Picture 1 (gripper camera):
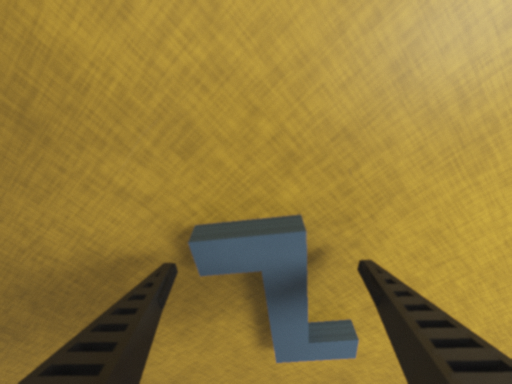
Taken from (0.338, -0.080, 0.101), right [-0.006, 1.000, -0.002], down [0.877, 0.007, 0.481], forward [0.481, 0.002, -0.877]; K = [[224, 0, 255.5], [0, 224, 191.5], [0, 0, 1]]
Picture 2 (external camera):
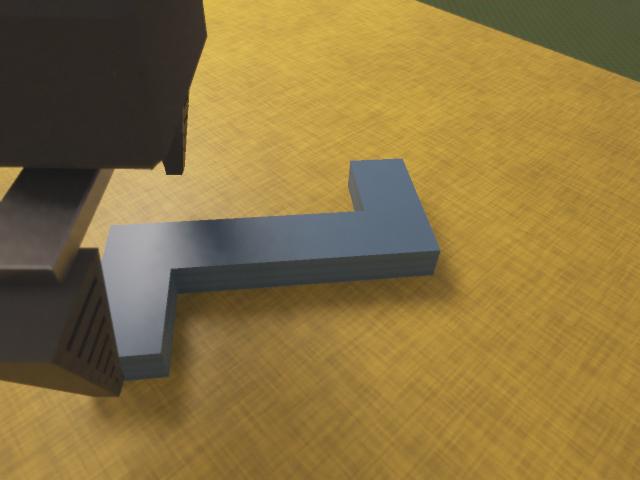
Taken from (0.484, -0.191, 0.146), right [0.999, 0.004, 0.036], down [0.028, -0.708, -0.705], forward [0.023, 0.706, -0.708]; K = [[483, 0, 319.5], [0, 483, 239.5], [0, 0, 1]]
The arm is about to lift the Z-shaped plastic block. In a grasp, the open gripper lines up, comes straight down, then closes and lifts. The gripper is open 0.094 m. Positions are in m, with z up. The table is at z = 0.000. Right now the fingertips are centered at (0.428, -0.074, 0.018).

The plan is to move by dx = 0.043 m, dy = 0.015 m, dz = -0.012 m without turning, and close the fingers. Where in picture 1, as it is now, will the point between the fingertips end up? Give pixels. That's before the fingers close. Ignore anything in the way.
(286, 298)

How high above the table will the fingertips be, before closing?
0.005 m

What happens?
It's held firmly, and lifts cleanly.

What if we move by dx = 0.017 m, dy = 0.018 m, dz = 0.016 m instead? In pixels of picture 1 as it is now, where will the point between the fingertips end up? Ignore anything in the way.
(303, 315)

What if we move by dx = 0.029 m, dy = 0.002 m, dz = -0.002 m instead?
(269, 298)
